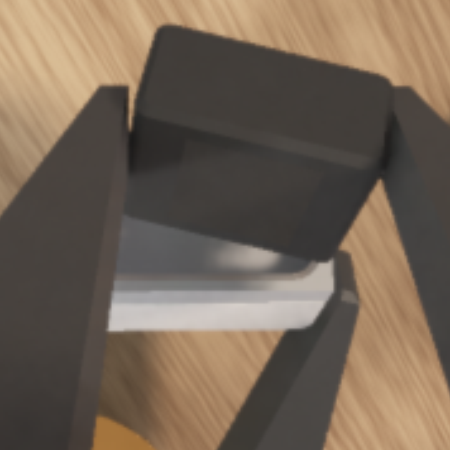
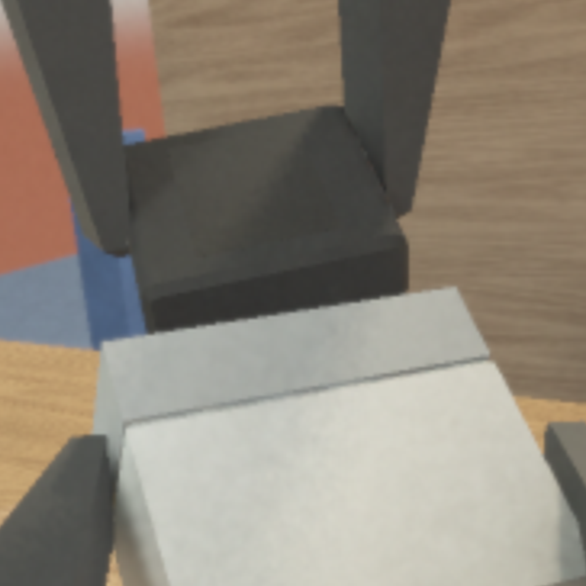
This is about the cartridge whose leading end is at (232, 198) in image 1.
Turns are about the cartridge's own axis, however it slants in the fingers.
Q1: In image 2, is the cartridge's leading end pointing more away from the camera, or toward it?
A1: Toward

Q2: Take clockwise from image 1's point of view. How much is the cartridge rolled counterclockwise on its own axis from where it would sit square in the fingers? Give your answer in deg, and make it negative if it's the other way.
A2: -11
